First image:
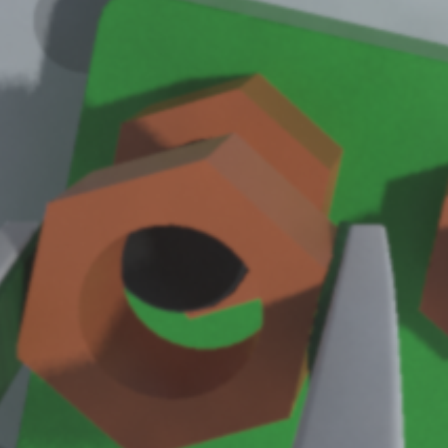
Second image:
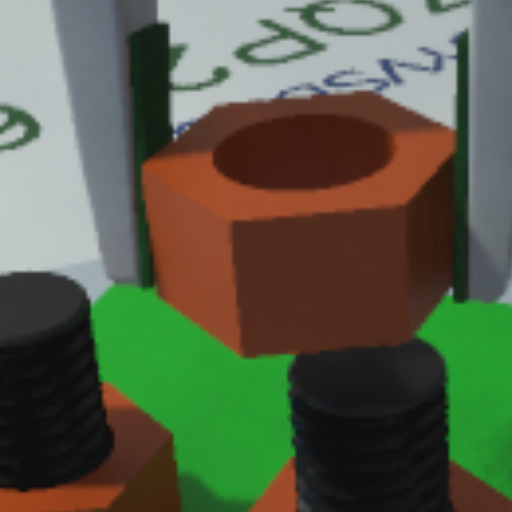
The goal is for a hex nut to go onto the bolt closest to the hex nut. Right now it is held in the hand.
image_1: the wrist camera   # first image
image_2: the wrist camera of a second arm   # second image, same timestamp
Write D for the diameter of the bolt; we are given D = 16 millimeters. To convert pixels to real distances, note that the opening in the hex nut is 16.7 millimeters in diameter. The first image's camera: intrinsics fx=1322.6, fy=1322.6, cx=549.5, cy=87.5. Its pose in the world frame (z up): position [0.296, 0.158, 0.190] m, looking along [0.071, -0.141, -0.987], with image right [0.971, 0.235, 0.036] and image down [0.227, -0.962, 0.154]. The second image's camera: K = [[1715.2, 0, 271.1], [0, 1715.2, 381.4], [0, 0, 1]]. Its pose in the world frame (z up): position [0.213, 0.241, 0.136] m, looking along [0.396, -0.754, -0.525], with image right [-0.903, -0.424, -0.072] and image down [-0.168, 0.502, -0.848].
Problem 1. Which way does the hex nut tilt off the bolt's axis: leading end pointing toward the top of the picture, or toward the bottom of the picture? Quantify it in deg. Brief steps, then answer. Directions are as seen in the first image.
Leading end at (203, 269)
10 mm back along its center line: (179, 300)
If it were straight, that would be at (179, 300)
The difference has a component of 0.0 px toward the top of the picture
At about 10.21 px/mm, that's 0.0 / 10.21 = 0.0 mm
Its rear end leans asin(0.0 / 10) = 0° that way
So: 0°

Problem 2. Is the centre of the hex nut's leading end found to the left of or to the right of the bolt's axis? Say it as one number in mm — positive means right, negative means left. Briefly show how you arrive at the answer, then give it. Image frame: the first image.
Leading end at (203, 269), bolt at (177, 246)
Gap along the axis ≈ 8.8 mm
Pushed straight on, it lands at (221, 246)
Its miss has a component of 43.9 px right
Scale that way ≈ 9.3 px/mm
Offset = 43.9 / 9.3 = 4.7 mm
So: 4.7

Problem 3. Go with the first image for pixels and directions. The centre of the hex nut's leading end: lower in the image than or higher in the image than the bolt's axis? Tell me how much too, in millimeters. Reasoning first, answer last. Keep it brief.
Leading end at (203, 269), bolt at (177, 246)
Gap along the axis ≈ 8.8 mm
Pushed straight on, it lands at (221, 246)
Its miss has a component of 0.5 px toward the bottom of the picture
Scale that way ≈ 8.95 px/mm
Offset = 0.5 / 8.95 = 0.1 mm
So: lower, 0.1 mm

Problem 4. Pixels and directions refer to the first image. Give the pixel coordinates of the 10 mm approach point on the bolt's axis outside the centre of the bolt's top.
(153, 273)

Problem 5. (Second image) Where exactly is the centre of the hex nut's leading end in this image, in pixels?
(313, 283)

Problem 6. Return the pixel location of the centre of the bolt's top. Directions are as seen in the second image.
(366, 365)

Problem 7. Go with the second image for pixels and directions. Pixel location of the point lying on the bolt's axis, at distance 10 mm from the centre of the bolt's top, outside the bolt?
(362, 274)

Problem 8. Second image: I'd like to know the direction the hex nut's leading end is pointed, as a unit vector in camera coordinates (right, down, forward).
[0.07, 0.85, 0.52]

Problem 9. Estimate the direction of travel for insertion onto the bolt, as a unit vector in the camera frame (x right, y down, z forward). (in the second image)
[0.07, 0.85, 0.52]

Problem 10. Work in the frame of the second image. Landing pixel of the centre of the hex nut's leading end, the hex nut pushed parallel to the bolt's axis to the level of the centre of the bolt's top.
(318, 363)

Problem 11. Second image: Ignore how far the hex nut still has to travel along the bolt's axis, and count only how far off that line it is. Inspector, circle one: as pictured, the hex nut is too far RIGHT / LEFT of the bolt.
Left

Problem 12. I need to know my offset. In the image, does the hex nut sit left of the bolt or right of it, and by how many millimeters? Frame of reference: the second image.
Left of it, 4.6 mm
